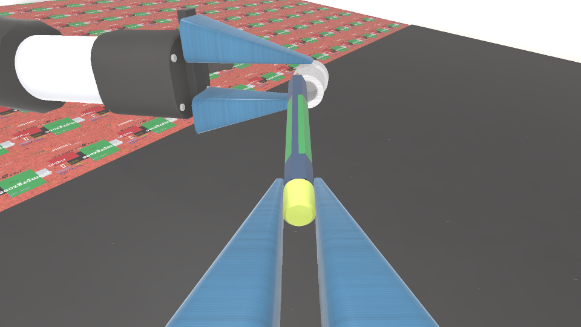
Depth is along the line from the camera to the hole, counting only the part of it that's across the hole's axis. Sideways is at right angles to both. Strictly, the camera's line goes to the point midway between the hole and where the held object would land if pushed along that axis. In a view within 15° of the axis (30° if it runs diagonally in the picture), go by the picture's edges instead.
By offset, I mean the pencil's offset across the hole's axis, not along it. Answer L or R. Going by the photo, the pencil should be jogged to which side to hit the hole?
R

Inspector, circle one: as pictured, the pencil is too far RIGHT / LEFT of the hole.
Left

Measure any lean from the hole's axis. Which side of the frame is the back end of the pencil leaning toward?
Right

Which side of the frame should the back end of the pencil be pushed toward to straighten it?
Left

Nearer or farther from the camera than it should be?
nearer

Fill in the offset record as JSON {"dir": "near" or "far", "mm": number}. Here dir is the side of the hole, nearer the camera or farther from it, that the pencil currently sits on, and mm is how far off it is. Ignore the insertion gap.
{"dir": "near", "mm": 9}
